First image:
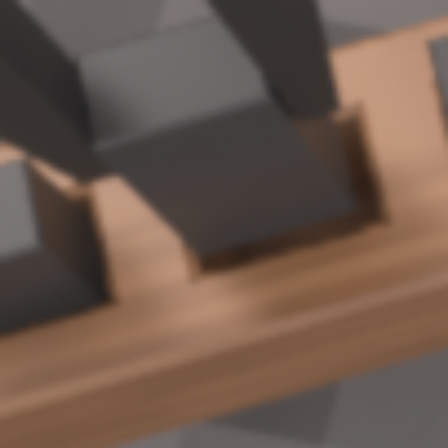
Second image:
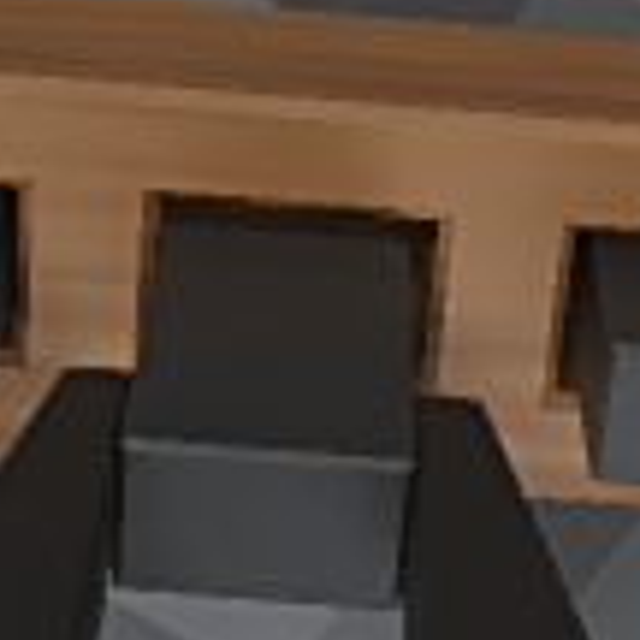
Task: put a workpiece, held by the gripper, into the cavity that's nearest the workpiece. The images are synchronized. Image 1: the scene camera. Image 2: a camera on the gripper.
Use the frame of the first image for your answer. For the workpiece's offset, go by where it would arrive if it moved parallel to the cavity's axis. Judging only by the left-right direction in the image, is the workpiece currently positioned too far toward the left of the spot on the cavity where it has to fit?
Yes
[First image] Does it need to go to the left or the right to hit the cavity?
right
